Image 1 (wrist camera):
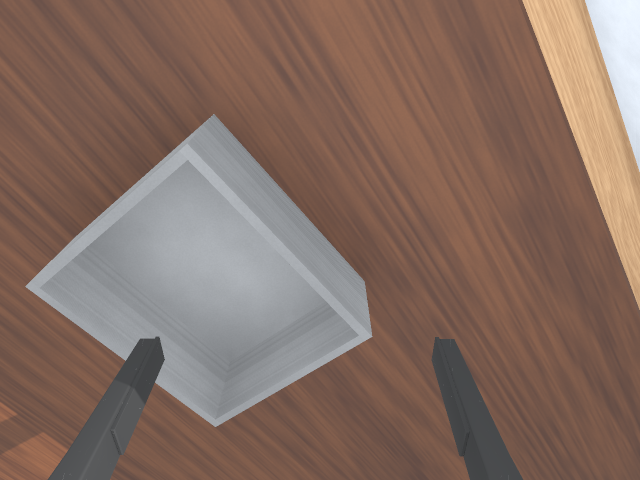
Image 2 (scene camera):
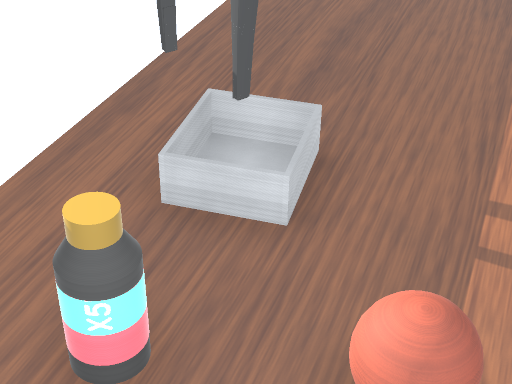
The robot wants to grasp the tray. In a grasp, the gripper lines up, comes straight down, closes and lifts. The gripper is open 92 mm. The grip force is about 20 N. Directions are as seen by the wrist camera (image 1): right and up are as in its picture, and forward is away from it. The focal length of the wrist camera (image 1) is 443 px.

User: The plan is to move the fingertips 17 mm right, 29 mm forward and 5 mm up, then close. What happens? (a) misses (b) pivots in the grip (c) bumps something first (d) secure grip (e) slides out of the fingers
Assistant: a
